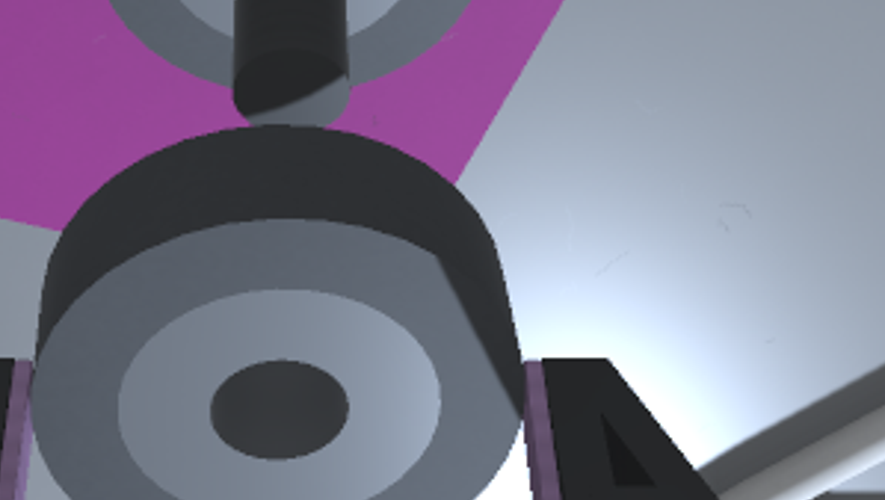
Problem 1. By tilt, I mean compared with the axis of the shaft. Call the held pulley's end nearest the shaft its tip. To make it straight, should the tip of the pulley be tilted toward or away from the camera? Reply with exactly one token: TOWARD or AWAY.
TOWARD

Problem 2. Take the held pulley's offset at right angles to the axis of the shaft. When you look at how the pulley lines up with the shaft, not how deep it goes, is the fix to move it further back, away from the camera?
No

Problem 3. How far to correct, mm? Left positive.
-1.4 mm

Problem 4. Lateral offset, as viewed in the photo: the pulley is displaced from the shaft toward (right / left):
Left

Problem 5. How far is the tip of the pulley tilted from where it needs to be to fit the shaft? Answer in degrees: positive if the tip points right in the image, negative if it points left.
-2°

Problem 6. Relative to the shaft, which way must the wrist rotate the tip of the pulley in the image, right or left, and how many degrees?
Right, 2 degrees
